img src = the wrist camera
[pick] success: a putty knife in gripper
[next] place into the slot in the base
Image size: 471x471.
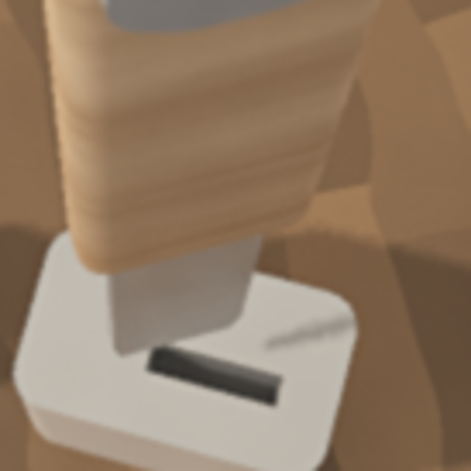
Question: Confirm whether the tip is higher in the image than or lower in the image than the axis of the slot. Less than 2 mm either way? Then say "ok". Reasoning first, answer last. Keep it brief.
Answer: Tip at [173, 338], slot at [214, 373]
Gap along the axis ≈ 20.9 mm
Pushed straight in, it lands at [171, 365]
Its miss has a component of 9.2 px toward the top of the picture
Scale that way ≈ 7.32 px/mm
Offset = 9.2 / 7.32 = 1.3 mm
Answer: ok

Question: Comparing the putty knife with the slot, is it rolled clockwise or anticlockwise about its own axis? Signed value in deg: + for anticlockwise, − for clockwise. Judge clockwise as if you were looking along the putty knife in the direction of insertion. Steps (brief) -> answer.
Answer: Across its tip, its midline runs from [119, 353] to [227, 324]
Matched to the slot, that would run from [119, 323] to [227, 353]
So it's rolled about 31° anticlockwise
Answer: 31

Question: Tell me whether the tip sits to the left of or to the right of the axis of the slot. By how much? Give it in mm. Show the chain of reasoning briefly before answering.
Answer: Tip at [173, 338], slot at [214, 373]
Gap along the axis ≈ 20.9 mm
Pushed straight in, it lands at [171, 365]
Its miss has a component of 42.6 px to the left
Scale that way ≈ 7.44 px/mm
Offset = 42.6 / 7.44 = 5.7 mm
Answer: 5.7 mm left

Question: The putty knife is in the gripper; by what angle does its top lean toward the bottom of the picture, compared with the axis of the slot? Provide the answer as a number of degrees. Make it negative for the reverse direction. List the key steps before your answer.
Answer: Tip at [173, 338]
50 mm back along its center line: [186, 230]
If it were straight, that would be at [179, 250]
The difference has a component of 20.3 px toward the top of the picture
At about 9.85 px/mm, that's 20.3 / 9.85 = 2.1 mm
Its top leans asin(2.1 / 50) = 2° that way, so its tip points toward the bottom of the picture
Answer: -2
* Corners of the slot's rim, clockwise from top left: [153, 340], [284, 376], [276, 408], [144, 371]
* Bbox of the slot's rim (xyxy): [144, 340, 284, 408]
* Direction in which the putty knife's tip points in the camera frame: [0.09, 0.28, 0.96]
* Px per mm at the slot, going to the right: 7.5
